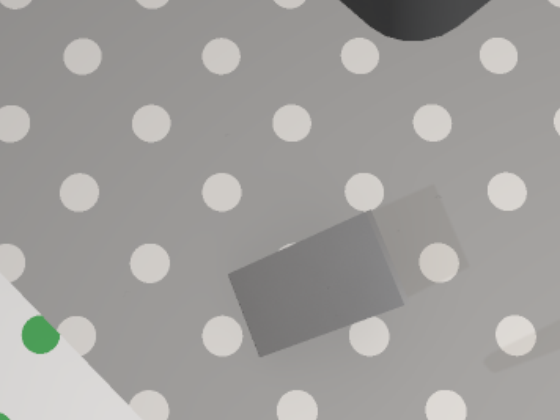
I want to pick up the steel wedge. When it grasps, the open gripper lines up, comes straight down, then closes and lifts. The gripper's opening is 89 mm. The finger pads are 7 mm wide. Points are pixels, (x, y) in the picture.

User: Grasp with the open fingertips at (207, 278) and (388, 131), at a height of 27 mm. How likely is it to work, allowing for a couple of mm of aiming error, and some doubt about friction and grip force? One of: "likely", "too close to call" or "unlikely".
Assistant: unlikely
